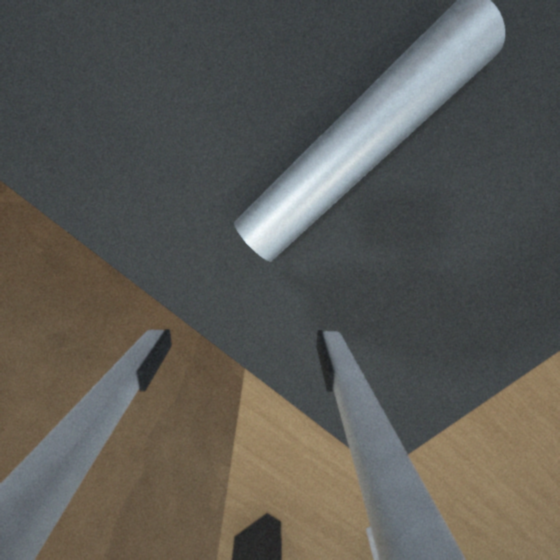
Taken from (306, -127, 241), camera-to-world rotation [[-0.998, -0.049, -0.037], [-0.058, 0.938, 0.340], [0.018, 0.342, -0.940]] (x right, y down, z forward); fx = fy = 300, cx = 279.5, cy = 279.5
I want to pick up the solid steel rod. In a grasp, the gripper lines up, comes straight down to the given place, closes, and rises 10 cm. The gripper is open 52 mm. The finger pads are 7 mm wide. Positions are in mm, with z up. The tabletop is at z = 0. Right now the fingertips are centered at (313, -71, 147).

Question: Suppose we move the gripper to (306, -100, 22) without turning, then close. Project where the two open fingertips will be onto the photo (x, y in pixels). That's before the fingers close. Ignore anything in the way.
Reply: (235, 210) and (307, 211)

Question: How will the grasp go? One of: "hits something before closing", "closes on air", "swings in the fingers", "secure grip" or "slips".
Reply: hits something before closing
